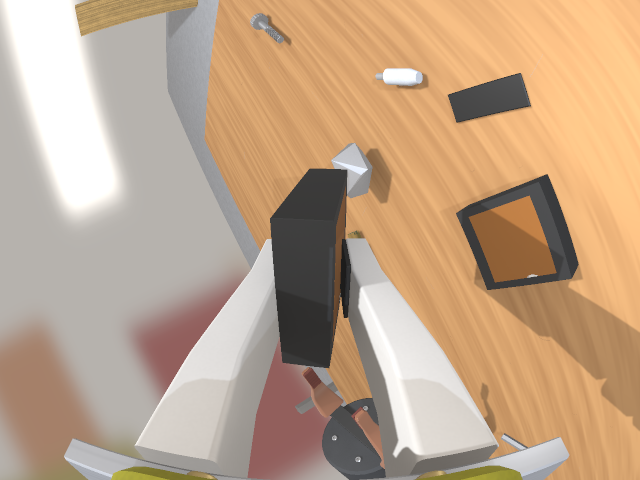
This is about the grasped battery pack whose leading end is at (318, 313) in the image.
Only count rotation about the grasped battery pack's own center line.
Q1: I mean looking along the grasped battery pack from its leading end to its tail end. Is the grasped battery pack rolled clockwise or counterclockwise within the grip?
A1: counterclockwise
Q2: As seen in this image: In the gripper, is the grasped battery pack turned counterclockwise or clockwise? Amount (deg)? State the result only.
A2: clockwise, 9°
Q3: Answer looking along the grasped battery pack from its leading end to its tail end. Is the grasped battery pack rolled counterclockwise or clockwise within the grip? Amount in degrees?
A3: counterclockwise, 9°
